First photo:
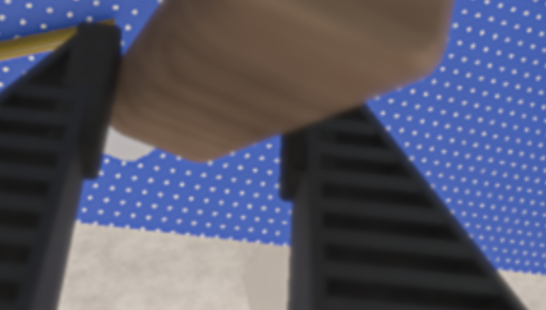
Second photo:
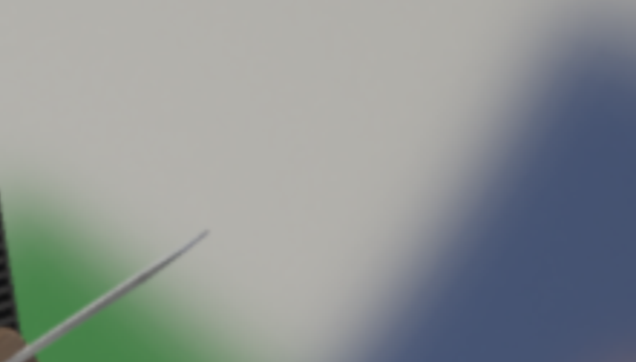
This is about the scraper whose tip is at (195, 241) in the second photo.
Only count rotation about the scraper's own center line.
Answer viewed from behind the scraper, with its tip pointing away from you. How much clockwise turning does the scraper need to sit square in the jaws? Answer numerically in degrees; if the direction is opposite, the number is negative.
-12.2

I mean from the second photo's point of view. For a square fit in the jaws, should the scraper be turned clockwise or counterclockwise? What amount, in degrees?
clockwise, 12.2°
